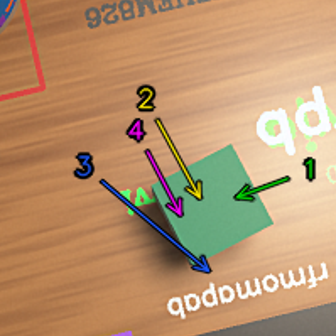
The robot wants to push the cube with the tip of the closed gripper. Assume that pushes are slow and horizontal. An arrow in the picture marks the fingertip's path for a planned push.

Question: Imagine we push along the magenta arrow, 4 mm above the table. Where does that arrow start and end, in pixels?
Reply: From (147, 151) to (180, 214)

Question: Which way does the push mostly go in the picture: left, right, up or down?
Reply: down

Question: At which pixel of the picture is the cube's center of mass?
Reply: (209, 208)

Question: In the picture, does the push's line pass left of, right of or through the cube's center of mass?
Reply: Left of it

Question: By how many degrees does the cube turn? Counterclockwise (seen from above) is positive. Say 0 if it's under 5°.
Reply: 24
